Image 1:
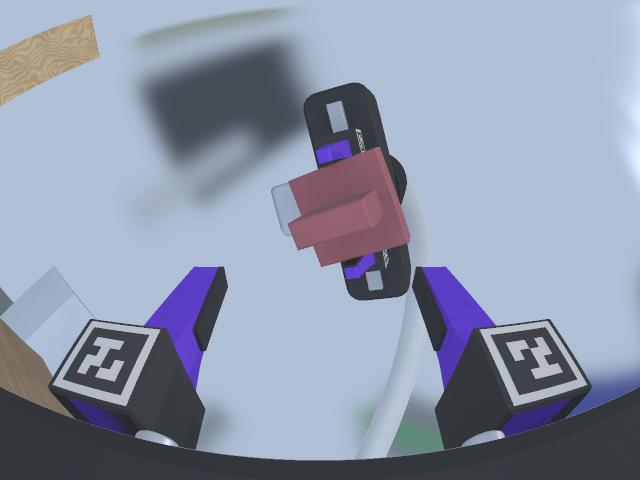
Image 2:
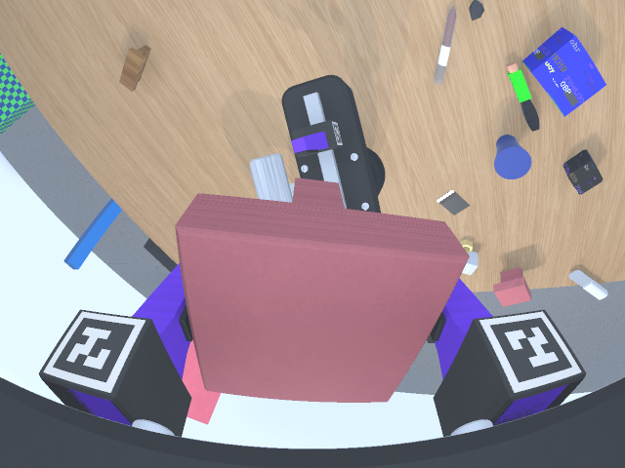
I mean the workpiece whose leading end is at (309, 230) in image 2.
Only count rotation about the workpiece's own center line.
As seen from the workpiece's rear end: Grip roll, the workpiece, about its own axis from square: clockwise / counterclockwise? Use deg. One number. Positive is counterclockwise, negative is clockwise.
-8
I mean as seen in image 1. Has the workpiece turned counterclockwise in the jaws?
yes
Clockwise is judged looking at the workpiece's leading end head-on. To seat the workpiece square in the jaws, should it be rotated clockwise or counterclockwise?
clockwise
